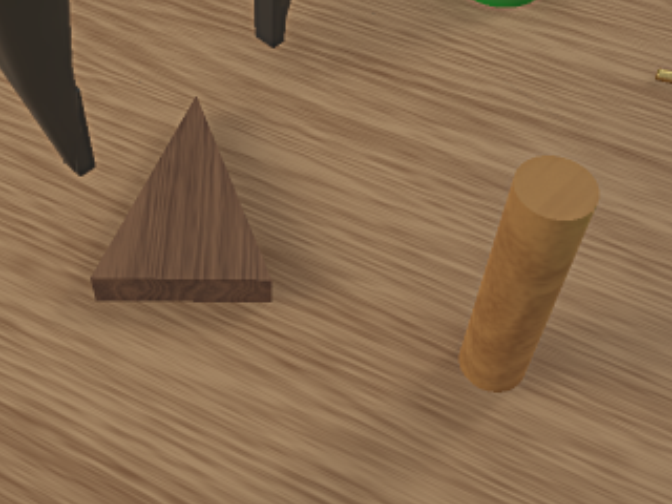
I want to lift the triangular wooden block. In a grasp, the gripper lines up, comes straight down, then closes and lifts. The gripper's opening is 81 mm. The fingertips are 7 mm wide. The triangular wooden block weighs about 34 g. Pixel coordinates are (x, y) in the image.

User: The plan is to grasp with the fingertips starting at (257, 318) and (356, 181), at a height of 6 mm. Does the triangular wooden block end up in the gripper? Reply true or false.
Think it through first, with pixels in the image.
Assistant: Way in: clear.
The fingers overlap it by 10 mm from their tips.
They only catch its edge, so the first finger pushes it aside.
Answer: false
